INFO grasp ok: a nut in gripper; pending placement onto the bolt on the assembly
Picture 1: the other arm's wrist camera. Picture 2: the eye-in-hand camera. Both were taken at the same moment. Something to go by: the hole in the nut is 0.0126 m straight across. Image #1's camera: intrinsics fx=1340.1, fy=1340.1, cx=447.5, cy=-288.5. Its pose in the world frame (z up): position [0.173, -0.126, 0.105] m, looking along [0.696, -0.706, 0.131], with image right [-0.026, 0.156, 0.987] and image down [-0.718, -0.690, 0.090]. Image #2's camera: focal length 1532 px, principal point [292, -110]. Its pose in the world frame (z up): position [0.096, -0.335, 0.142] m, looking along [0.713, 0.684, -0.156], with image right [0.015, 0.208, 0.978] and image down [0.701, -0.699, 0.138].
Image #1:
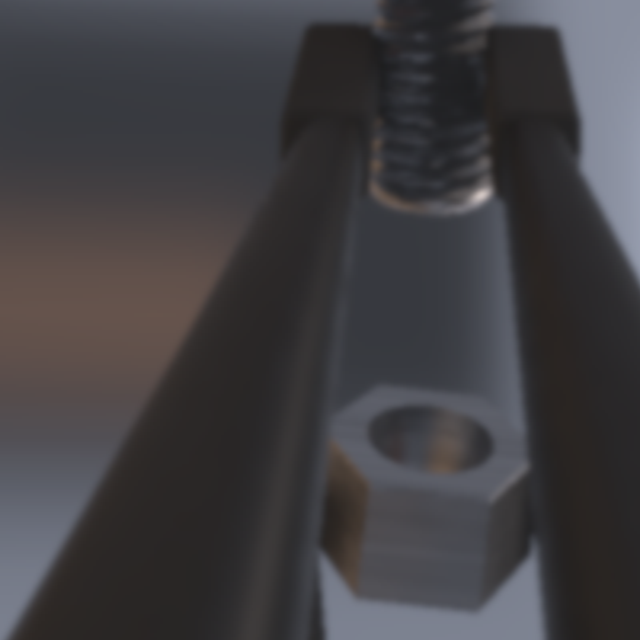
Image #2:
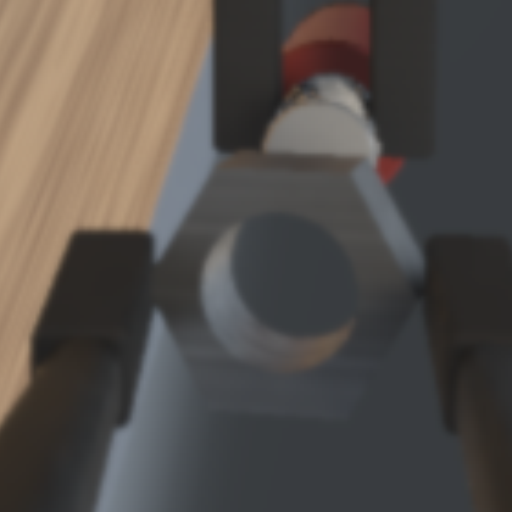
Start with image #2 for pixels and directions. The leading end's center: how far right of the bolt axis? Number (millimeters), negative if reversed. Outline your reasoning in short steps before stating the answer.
Leading end at [302, 264], bolt at [319, 156]
Gap along the axis ≈ 26.0 mm
Pushed straight on, it lands at [319, 200]
Its miss has a component of 0.8 px right
Scale that way ≈ 9.71 px/mm
Offset = 0.8 / 9.71 = 0.1 mm
Final answer: 0.1
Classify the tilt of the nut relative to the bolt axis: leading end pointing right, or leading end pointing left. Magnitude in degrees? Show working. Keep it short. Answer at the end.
Leading end at [302, 264]
10 mm back along its center line: [279, 291]
If it were straight, that would be at [293, 296]
The difference has a component of 13.3 px left
At about 12.55 px/mm, that's 13.3 / 12.55 = 1.1 mm
Its rear end leans asin(1.1 / 10) = 6° that way, so its leading end points right
Final answer: Right, 6 degrees
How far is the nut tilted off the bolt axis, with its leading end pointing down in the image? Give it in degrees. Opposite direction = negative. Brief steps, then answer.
Leading end at [302, 264]
10 mm back along its center line: [279, 291]
If it were straight, that would be at [293, 296]
The difference has a component of 4.7 px up in the image
At about 12.56 px/mm, that's 4.7 / 12.56 = 0.4 mm
Its rear end leans asin(0.4 / 10) = 2° that way, so its leading end points down in the image
Final answer: 2
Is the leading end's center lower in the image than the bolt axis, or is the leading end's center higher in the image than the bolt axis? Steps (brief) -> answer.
Leading end at [302, 264], bolt at [319, 156]
Gap along the axis ≈ 26.0 mm
Pushed straight on, it lands at [319, 200]
Its miss has a component of 44.6 px down in the image
Scale that way ≈ 9.71 px/mm
Offset = 44.6 / 9.71 = 4.6 mm
Final answer: Lower
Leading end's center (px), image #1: [430, 437]
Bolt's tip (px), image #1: [431, 190]
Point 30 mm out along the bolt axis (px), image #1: [428, 506]
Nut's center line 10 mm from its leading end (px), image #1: [418, 540]
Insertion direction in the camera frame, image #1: [0.01, -1.00, -0.02]
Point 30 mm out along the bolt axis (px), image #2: [297, 222]
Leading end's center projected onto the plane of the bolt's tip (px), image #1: [433, 172]
